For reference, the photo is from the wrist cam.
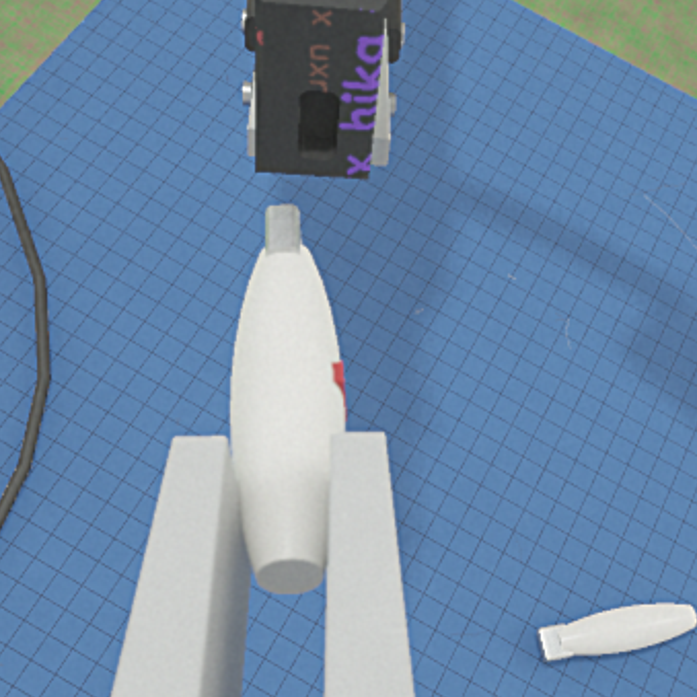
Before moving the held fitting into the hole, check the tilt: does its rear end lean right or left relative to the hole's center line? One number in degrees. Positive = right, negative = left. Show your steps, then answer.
Tip at [285, 233]
50 mm back along its center line: [289, 575]
If it were straight, that would be at [260, 579]
The difference has a component of 29.1 px right
At about 10.35 px/mm, that's 29.1 / 10.35 = 2.8 mm
Its rear end leans asin(2.8 / 50) = 3° that way, so its tip points left
Final answer: 3

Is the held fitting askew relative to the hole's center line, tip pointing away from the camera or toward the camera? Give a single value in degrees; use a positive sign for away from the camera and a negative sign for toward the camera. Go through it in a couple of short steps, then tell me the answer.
If it were straight, the held fitting would be seen about 42° from end-on
It's seen about 41° from end-on
Its rear end leans 42 - 41 = 1° toward the camera, so its tip points away from the camera
Final answer: 1

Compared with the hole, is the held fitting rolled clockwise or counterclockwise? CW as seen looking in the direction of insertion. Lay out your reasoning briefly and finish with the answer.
Across its tip, its midline runs from [269, 234] to [300, 232]
Matched to the hole, that would run from [269, 233] to [300, 234]
So it's rolled about 7° counterclockwise
Final answer: Counterclockwise

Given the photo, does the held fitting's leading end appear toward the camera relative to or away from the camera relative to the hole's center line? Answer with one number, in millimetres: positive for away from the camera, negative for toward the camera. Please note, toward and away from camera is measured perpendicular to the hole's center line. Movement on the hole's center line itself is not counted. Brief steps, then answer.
Tip at [285, 233], hole at [318, 126]
Gap along the axis ≈ 18.6 mm
Pushed straight in, it lands at [291, 144]
Its miss has a component of 20.6 px away from the camera
Scale that way ≈ 5.89 px/mm
Offset = 20.6 / 5.89 = 3.5 mm
Final answer: 3.5
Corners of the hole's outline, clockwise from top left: [299, 89], [340, 92], [335, 160], [296, 158]
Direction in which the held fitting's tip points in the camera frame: [-0.08, -0.75, 0.66]
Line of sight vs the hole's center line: 36 degrees
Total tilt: 3 degrees
